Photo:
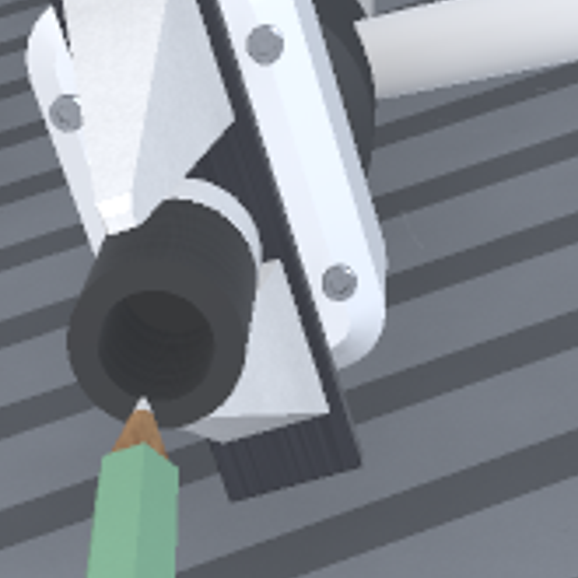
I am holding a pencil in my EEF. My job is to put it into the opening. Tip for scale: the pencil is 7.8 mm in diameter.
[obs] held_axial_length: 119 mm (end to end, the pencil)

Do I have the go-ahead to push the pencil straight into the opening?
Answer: No. Swing the pencil's tail end 5° left, pivoting on its leading end. Then guide it straight in.
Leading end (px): (143, 401)
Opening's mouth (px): (155, 347)
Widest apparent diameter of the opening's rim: 118 px
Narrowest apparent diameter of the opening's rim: 110 px
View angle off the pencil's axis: 24°
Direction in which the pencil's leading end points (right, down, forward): [0.02, -0.50, 0.86]
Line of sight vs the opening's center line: 22°
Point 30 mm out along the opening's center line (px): (119, 470)
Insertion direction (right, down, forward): [0.10, -0.49, 0.86]
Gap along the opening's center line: 13.7 mm
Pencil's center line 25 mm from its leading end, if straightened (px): (110, 518)
